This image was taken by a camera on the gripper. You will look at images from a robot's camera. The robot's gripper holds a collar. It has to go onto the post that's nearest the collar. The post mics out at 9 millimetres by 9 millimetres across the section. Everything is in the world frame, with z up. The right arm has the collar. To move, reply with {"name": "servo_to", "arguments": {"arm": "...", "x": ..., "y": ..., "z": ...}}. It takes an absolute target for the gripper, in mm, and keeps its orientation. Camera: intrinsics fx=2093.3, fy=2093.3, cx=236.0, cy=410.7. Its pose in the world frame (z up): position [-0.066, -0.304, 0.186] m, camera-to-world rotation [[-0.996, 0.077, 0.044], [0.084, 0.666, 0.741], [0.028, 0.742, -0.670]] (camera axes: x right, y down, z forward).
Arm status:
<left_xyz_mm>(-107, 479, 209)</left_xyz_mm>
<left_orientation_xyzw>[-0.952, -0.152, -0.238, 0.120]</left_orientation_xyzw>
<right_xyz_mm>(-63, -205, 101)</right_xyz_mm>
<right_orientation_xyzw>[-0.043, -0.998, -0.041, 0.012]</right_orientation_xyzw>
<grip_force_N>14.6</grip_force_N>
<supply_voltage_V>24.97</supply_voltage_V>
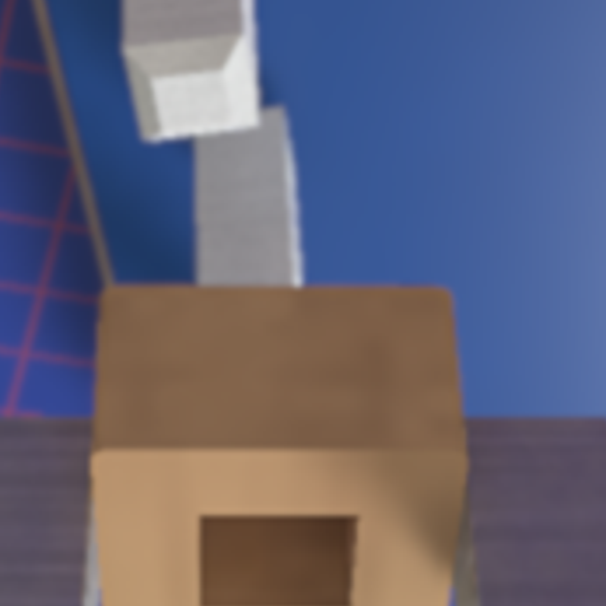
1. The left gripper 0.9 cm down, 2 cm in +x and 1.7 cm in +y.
{"name": "servo_to", "arguments": {"arm": "left", "x": -87, "y": 496, "z": 200}}
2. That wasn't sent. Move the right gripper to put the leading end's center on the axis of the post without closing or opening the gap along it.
{"name": "servo_to", "arguments": {"arm": "right", "x": -58, "y": -205, "z": 101}}
